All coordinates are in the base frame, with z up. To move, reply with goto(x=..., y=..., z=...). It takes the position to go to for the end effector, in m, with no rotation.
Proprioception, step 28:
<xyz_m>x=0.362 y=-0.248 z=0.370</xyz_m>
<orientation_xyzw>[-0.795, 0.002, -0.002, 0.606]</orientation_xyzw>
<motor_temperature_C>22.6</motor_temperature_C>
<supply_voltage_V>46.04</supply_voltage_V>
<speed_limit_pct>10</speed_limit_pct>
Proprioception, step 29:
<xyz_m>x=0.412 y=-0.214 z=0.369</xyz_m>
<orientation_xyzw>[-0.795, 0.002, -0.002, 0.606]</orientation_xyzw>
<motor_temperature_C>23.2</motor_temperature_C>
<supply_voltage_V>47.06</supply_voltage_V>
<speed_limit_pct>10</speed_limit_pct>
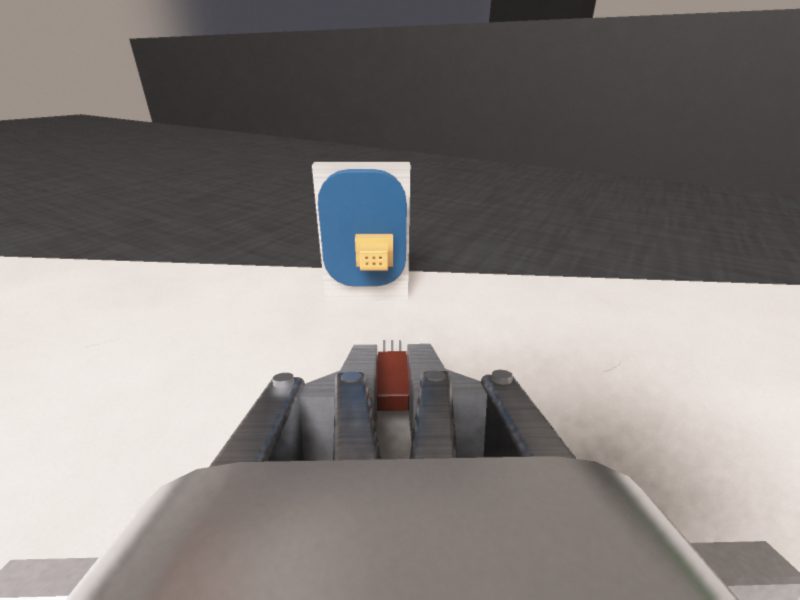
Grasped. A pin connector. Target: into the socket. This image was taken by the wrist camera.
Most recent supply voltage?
47.06 V
